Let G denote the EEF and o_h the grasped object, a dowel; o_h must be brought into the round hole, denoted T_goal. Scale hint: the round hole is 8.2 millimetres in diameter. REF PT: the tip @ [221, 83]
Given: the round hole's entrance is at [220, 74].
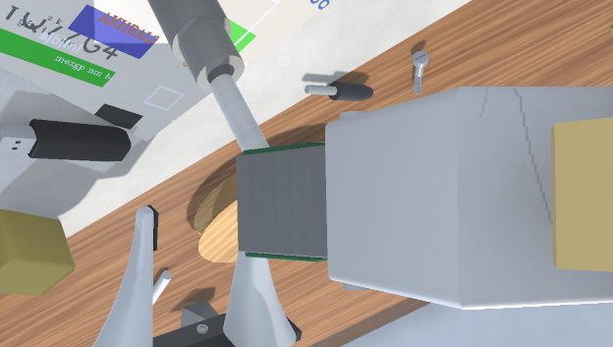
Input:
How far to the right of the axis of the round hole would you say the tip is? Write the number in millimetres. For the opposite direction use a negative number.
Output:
-1.0
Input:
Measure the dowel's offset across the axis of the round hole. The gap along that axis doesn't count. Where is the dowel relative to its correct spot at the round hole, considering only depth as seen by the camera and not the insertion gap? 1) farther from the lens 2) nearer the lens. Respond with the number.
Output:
1
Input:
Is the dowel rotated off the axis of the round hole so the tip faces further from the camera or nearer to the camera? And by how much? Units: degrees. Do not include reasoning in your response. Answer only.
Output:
0.0°
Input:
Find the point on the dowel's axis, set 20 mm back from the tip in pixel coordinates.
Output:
[250, 138]
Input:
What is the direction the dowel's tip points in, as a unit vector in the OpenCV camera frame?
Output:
[-0.39, -0.83, 0.40]
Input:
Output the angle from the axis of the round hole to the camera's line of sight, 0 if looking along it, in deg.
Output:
54.1°
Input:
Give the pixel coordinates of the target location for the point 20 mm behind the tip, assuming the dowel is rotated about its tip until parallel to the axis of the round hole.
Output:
[250, 138]
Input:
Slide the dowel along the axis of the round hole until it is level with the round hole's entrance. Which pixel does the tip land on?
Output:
[218, 77]
